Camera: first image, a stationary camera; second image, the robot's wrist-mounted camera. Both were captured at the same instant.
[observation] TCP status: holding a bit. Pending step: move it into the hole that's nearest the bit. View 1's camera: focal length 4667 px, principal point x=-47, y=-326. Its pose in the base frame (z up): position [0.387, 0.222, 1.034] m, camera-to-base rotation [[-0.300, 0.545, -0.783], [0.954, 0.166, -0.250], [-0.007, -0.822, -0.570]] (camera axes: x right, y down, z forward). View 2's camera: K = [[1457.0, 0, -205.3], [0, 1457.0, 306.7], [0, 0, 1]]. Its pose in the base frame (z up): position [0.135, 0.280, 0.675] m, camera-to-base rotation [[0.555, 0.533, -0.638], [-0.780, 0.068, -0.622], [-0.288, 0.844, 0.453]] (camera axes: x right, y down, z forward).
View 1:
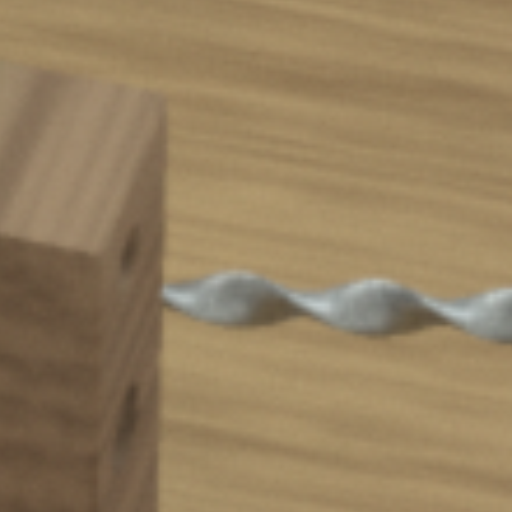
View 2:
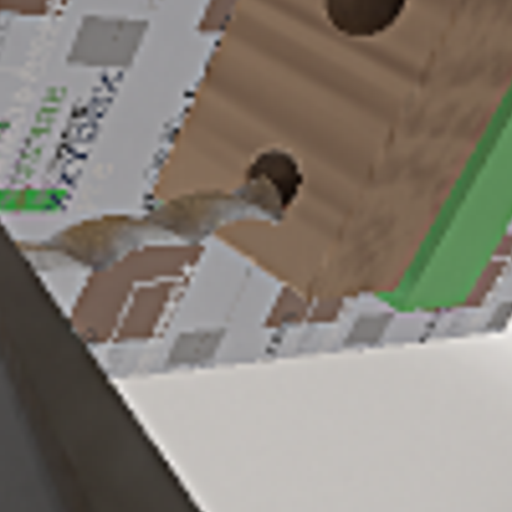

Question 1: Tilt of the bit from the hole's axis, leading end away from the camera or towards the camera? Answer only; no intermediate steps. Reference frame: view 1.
away
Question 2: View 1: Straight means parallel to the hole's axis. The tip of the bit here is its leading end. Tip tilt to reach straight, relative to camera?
7° toward the camera.
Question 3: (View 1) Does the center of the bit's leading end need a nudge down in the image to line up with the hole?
no
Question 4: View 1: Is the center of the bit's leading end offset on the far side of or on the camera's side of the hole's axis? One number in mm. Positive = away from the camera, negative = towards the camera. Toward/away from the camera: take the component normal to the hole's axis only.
-3
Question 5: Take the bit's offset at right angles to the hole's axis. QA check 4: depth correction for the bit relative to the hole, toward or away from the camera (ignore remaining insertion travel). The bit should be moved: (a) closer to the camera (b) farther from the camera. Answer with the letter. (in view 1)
b
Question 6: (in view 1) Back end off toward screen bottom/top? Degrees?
Toward screen top, 8°
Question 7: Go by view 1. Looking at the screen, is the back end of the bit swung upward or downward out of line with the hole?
upward
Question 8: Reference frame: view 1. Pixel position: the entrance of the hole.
x=128, y=261
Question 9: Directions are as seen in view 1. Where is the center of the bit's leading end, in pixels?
x=169, y=295
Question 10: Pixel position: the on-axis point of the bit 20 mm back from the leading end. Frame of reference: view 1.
x=367, y=307
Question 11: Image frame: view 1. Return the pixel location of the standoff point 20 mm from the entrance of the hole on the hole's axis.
x=325, y=301
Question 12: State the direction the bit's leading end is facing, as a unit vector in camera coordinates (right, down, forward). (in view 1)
[-0.94, -0.01, 0.34]
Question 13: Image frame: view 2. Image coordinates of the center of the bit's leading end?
x=270, y=199
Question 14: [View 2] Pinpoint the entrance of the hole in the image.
x=272, y=179
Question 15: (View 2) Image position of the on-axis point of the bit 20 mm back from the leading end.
x=145, y=232
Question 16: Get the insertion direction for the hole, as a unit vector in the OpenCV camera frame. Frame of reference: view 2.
[0.78, -0.07, 0.62]
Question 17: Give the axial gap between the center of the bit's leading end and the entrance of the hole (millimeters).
5
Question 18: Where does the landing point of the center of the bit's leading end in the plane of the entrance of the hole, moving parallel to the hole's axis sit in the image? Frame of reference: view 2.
x=297, y=198
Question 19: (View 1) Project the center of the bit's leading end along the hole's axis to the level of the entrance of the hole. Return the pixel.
x=117, y=285
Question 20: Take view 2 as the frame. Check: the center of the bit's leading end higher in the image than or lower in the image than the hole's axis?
lower
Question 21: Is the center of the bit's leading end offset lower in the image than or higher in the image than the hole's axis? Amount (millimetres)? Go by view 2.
2 mm lower
